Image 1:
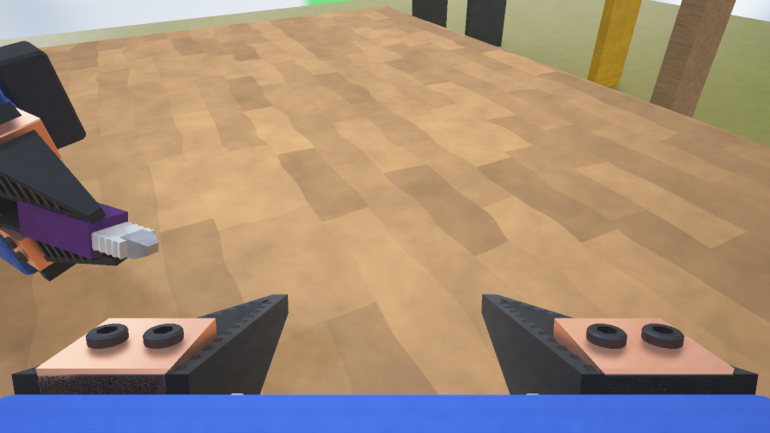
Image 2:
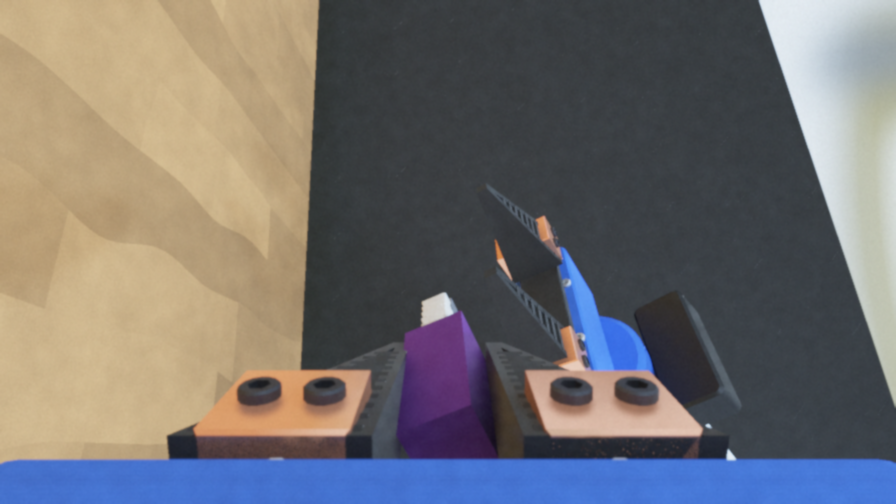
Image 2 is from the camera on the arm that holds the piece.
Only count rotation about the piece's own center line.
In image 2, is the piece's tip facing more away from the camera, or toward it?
away

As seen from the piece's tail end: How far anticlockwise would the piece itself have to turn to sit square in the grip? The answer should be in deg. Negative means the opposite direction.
-24
